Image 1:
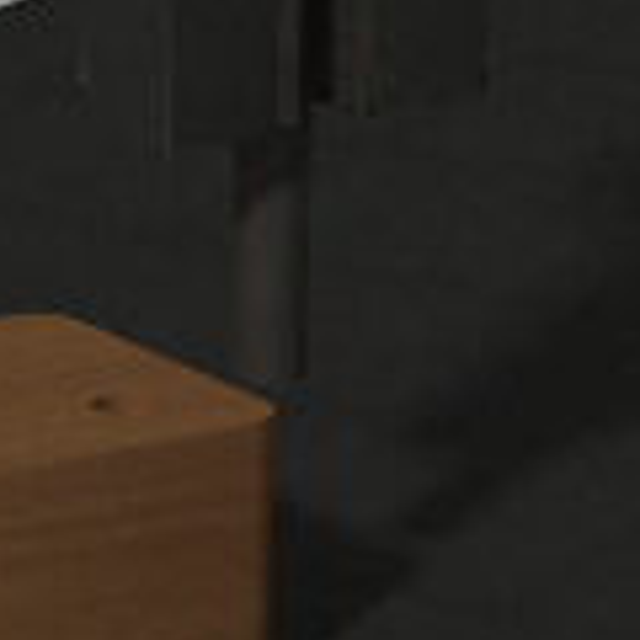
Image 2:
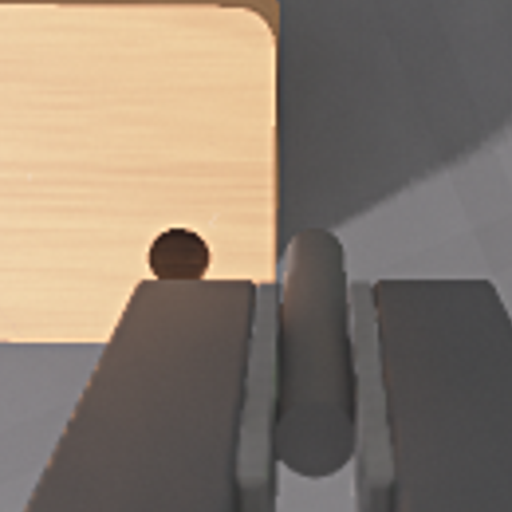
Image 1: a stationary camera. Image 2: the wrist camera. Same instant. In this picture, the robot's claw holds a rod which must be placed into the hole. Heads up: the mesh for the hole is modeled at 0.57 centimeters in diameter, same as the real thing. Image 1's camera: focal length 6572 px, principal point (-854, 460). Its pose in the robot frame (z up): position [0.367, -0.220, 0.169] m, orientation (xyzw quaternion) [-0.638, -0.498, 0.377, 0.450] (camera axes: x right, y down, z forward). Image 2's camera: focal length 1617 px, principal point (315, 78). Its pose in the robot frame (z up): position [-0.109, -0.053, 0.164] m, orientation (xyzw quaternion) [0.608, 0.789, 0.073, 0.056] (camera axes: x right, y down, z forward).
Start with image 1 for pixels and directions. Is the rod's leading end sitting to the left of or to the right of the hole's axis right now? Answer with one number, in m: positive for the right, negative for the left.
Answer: 0.010
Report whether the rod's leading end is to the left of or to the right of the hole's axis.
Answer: right
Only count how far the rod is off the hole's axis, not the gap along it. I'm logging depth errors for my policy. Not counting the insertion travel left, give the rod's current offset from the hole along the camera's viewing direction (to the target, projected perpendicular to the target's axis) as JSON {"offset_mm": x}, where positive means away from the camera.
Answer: {"offset_mm": 8}
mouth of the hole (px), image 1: (130, 404)
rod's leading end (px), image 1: (268, 373)
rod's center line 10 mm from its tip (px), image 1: (271, 243)
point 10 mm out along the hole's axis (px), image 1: (132, 273)
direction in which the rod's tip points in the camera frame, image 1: [0.03, 0.95, 0.31]
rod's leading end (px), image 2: (315, 257)
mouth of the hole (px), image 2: (179, 258)
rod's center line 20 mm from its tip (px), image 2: (315, 330)
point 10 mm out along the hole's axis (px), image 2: (169, 292)
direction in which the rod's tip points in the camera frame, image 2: [0.00, -0.18, 0.98]
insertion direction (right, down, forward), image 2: [0.00, -0.18, 0.98]
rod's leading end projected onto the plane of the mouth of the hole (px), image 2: (315, 256)
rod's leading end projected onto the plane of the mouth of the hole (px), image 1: (268, 375)
